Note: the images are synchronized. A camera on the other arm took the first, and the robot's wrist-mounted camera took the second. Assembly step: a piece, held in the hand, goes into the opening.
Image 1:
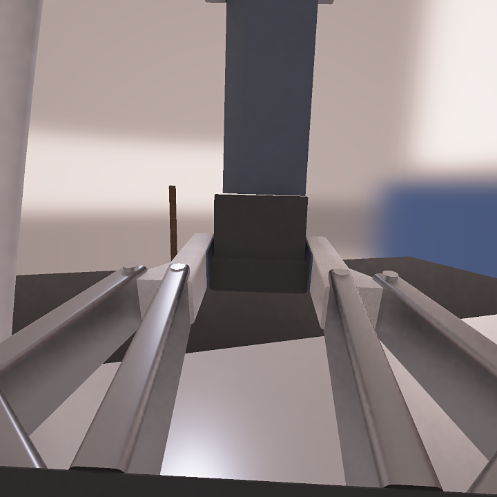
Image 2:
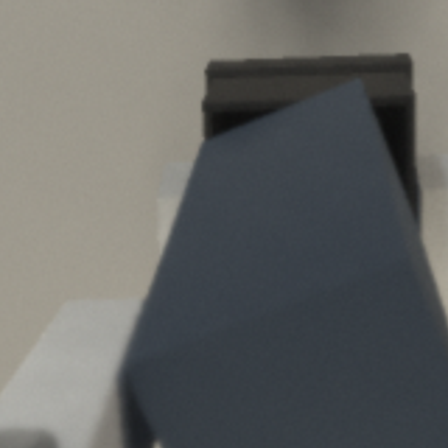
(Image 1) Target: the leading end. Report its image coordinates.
[261, 194]

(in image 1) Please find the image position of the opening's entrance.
[260, 195]

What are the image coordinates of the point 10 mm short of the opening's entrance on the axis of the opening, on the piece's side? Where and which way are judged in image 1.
[261, 172]

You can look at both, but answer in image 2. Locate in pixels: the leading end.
[311, 187]

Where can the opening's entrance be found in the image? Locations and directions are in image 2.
[311, 203]

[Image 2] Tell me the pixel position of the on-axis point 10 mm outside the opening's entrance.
[311, 218]

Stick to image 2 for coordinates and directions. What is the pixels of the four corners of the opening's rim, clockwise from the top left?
[211, 111], [406, 105], [406, 290], [221, 295]

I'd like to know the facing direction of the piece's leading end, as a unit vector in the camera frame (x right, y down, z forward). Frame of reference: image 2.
[0.04, -0.35, 0.93]

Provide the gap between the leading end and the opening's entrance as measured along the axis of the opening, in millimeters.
0.3

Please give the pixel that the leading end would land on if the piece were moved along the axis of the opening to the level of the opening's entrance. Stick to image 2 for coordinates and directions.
[311, 187]

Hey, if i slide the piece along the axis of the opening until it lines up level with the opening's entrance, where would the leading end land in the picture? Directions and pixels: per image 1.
[261, 195]

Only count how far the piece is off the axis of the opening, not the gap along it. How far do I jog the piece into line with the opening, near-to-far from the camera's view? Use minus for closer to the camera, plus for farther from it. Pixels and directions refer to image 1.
-2.9 mm

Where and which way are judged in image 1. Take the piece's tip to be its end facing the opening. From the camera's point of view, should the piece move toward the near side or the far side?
Toward the near side.

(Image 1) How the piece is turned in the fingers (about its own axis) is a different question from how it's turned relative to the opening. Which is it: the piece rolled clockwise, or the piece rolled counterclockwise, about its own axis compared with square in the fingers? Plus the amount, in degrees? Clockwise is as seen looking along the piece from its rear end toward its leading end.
20° counterclockwise

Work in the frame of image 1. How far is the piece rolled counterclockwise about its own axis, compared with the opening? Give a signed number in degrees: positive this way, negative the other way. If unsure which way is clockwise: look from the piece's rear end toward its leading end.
20

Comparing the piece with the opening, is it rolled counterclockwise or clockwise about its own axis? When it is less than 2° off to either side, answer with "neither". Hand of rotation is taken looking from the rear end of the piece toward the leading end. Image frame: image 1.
Counterclockwise

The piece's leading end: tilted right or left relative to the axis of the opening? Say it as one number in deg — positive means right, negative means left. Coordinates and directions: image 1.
-1

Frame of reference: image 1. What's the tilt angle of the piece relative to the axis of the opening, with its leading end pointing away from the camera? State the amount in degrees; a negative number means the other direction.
0

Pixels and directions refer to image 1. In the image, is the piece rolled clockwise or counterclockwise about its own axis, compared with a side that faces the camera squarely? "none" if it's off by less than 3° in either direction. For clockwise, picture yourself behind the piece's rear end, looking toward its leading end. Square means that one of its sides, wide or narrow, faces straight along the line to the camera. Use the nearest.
Counterclockwise
